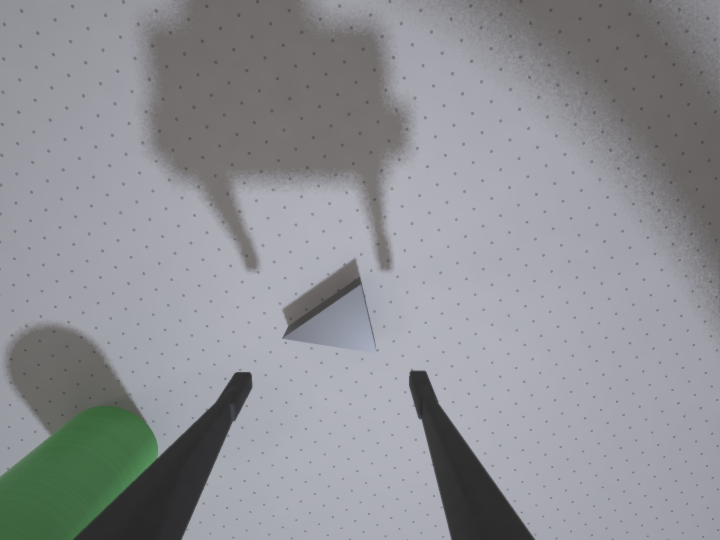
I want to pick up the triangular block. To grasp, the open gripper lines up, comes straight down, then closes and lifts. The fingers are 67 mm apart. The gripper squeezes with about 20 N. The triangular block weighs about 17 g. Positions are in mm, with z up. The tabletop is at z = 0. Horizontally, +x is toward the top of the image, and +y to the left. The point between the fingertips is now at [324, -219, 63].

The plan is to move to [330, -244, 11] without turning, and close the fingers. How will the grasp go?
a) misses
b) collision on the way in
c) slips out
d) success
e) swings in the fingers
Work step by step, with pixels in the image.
Open fingertips: [321, 321] and [439, 320]
Their height above the table: 11 mm
Way in: a finger hits the triangular block at [318, 320].
Answer: b

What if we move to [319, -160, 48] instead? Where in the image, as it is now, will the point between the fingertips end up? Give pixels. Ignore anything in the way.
[209, 372]

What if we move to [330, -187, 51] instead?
[264, 353]

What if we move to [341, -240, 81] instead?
[386, 361]

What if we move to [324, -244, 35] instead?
[385, 350]

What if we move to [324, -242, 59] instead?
[384, 374]

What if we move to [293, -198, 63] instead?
[287, 443]

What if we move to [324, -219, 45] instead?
[333, 359]
